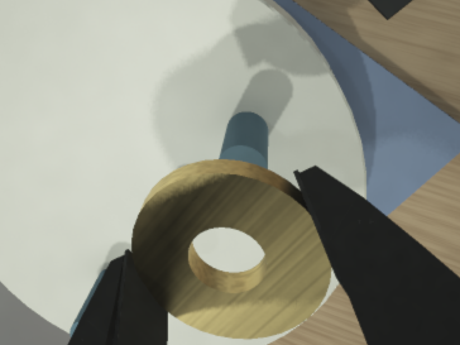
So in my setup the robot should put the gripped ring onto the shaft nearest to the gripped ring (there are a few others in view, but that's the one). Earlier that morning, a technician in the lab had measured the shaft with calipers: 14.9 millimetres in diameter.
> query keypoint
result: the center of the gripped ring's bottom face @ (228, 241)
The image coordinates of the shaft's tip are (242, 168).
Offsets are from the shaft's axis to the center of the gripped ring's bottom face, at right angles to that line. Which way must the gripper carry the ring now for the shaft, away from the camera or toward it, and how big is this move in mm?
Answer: Away from the camera, 3.1 mm.
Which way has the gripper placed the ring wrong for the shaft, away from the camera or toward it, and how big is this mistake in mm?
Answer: Toward the camera, 3.1 mm.
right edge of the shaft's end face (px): (267, 173)
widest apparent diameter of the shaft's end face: 51 px
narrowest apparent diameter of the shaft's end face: 44 px
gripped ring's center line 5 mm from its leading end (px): (226, 259)
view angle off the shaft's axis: 30°
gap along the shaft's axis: 36.4 mm
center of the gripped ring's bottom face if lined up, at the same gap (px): (230, 254)
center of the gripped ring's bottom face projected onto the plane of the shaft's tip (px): (241, 158)
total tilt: 3°
